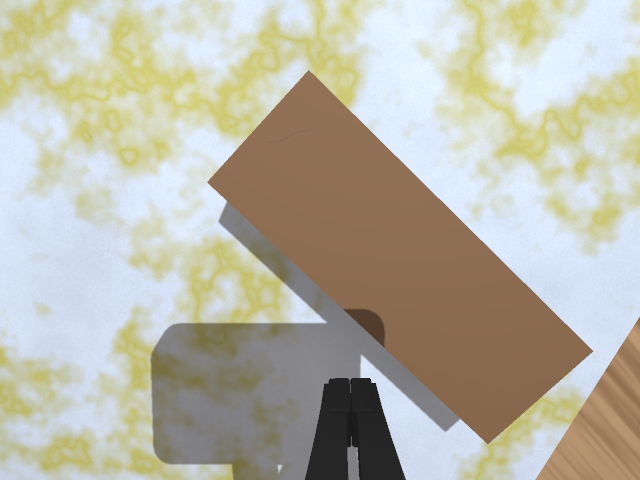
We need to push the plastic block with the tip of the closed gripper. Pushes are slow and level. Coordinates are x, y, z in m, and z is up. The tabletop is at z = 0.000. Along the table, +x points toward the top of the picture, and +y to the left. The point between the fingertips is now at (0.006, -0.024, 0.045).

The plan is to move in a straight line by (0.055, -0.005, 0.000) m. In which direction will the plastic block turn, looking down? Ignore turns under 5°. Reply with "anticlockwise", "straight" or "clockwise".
clockwise
